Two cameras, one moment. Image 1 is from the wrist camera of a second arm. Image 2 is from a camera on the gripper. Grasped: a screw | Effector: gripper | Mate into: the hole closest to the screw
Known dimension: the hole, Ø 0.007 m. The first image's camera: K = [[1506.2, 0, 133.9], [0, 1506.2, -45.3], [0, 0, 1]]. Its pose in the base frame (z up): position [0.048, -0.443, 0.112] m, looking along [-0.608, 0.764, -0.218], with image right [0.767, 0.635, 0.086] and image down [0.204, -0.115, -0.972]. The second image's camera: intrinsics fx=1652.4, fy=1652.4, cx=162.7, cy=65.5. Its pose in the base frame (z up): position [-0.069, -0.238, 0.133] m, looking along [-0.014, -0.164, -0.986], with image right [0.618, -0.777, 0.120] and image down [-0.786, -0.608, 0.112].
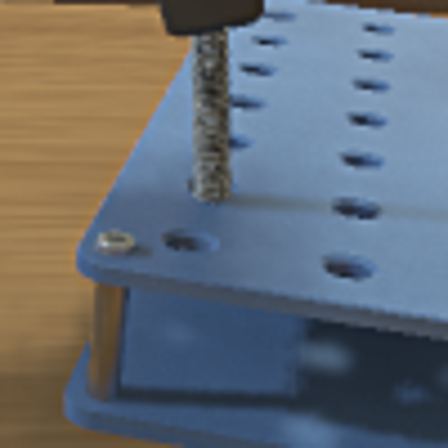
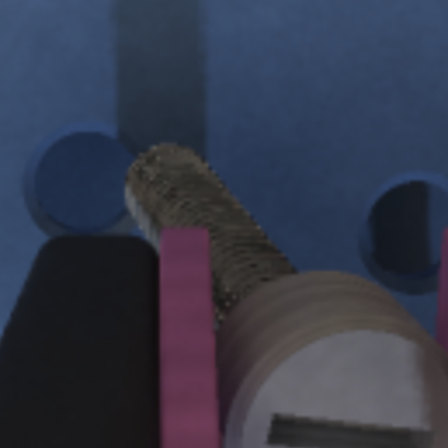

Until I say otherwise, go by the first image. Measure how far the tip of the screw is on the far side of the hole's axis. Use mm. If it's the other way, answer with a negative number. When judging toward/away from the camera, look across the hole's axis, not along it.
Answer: -5.2
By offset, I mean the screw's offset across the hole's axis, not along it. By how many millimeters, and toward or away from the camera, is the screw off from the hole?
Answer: 5.2 mm toward the camera.
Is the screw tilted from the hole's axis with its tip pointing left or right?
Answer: Right
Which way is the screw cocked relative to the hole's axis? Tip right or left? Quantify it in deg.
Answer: Right, 6.5°
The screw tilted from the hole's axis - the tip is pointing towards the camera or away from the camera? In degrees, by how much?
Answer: Away, 6.1°
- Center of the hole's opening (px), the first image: (211, 186)
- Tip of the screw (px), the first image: (213, 195)
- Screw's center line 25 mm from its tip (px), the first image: (210, 45)
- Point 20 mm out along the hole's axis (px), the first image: (224, 65)
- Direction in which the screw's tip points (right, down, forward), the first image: [0.04, 0.95, 0.31]
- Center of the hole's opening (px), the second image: (87, 185)
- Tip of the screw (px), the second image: (166, 184)
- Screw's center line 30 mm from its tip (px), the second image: (299, 366)
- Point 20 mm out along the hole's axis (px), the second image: (115, 252)
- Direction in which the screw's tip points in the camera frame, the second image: [-0.22, -0.23, 0.95]
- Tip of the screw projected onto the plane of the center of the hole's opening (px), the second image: (165, 183)
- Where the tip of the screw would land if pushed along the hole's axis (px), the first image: (213, 198)
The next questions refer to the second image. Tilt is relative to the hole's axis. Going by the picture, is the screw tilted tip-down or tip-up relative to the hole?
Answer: tip-up
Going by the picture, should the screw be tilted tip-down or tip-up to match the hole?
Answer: tip-down
